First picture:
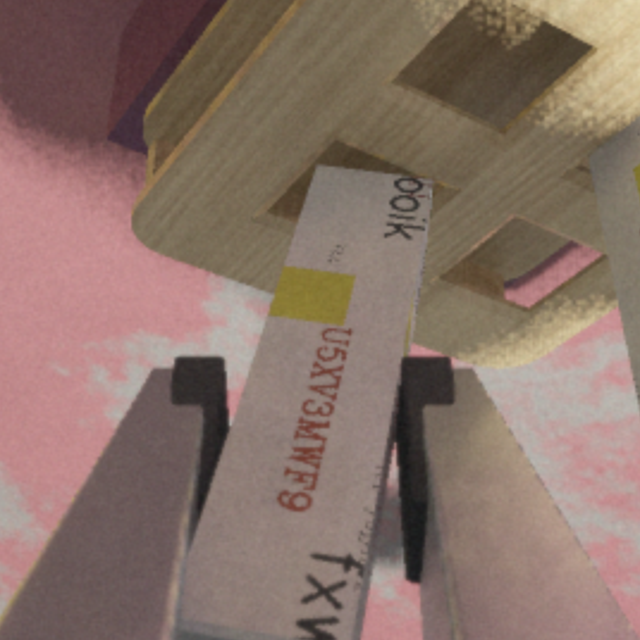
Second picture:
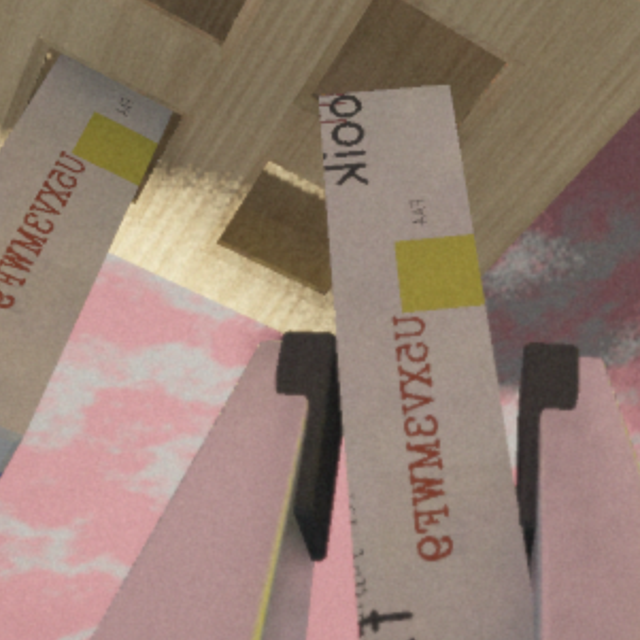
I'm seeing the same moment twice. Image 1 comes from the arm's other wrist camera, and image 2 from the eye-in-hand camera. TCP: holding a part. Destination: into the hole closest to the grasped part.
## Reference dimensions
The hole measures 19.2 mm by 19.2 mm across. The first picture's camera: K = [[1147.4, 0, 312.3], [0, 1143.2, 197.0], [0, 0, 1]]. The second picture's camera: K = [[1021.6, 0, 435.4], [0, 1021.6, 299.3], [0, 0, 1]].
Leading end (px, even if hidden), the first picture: (372, 215)
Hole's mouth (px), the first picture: (354, 205)
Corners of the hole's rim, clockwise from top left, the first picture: (335, 145), (445, 192), (371, 258), (265, 217)
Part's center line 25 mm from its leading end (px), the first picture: (344, 332)
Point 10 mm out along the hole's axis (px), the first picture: (356, 259)
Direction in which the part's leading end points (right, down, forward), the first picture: [0.18, -0.57, 0.80]
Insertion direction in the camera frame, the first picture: [0.00, -0.77, 0.63]
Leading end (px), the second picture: (386, 128)
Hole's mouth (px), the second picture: (406, 85)
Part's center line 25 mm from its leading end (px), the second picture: (405, 290)
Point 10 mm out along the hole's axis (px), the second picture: (399, 128)
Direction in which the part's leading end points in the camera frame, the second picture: [-0.11, -0.85, 0.51]
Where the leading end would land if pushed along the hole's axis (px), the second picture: (390, 107)
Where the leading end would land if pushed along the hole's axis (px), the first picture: (371, 189)

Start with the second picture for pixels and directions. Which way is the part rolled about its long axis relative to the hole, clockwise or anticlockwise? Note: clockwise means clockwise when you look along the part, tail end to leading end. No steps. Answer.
Anticlockwise

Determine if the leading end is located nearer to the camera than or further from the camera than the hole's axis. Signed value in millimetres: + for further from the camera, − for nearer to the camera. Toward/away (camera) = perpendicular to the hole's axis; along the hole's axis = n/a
4

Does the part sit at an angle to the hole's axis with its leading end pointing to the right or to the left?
Left

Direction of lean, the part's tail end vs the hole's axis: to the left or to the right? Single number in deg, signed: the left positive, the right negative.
-13

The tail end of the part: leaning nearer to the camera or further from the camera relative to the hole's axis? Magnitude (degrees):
13 degrees further

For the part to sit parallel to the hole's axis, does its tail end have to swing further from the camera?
No

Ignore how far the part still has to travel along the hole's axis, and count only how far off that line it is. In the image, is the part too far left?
Yes

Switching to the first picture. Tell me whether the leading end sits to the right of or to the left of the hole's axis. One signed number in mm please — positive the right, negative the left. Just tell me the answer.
3

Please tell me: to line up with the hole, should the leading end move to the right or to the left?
Left
